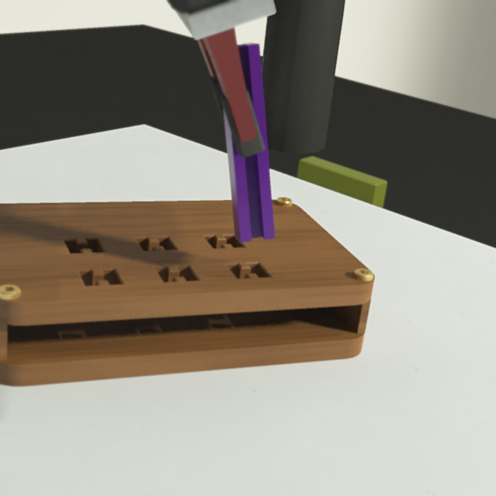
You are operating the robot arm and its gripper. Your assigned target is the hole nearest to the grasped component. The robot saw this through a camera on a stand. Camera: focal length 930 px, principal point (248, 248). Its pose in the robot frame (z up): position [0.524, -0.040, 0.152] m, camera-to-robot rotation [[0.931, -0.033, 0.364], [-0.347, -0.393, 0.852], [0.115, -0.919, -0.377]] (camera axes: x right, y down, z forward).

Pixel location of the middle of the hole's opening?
(248, 270)

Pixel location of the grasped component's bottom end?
(254, 236)

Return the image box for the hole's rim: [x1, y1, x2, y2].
[227, 262, 269, 277]

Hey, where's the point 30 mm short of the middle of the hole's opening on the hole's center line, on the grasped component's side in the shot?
(259, 185)

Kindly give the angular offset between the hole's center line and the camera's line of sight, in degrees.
67°

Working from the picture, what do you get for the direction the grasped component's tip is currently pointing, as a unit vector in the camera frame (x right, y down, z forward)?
[0.08, 0.96, 0.26]

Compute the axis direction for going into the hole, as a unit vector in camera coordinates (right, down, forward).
[-0.11, 0.92, 0.38]

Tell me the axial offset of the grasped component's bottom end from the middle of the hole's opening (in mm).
13.5 mm

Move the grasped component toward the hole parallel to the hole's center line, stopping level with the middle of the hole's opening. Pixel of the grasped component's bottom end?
(249, 274)

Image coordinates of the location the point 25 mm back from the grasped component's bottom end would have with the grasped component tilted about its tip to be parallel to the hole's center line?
(264, 163)

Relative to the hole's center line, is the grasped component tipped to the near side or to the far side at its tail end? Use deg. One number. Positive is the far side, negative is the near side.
7

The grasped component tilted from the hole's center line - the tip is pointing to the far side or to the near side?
near side

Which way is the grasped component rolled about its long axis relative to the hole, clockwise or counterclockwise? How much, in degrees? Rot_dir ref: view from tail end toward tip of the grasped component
clockwise, 10°

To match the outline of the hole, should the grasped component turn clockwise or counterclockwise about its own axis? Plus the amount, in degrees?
counterclockwise, 10°

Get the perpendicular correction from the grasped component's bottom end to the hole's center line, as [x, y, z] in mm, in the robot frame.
[0.7, 3.2, 0.0]

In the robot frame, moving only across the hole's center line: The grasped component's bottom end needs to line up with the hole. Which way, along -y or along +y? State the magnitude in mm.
+y, 3.2 mm

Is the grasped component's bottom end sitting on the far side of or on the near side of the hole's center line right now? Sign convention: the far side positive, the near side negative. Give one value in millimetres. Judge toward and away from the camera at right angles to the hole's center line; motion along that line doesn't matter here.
-3.2

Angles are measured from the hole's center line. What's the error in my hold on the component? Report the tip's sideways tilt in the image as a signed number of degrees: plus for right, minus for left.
12°

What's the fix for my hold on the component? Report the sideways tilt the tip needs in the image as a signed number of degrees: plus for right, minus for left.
-12°

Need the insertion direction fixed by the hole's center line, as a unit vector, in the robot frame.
[0.00, 0.00, -1.00]

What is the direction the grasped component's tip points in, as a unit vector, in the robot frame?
[0.14, -0.18, -0.97]
